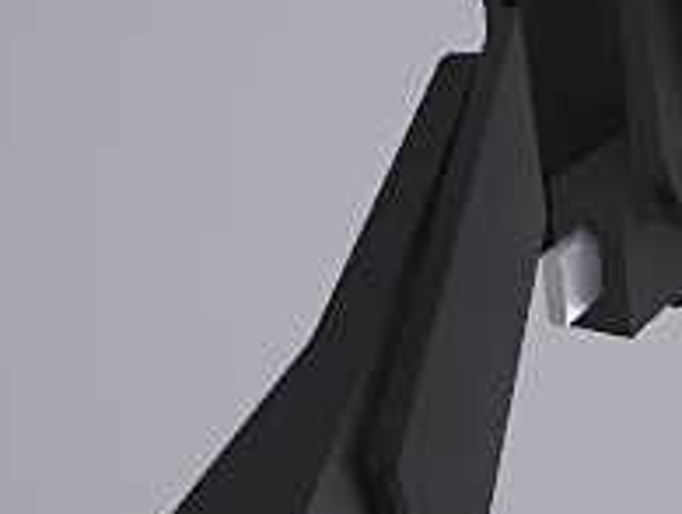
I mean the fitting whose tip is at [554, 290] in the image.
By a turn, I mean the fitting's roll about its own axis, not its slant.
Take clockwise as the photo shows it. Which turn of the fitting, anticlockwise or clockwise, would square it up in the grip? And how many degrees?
Anticlockwise, 21.8°
